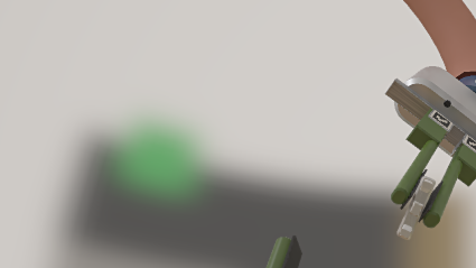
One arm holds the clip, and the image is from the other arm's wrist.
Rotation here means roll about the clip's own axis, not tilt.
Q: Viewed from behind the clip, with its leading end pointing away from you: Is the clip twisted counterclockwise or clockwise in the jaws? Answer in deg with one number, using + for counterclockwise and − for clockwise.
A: -12
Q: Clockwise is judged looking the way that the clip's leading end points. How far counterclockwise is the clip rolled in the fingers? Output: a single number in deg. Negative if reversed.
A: -12
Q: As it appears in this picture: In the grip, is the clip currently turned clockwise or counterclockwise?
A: counterclockwise
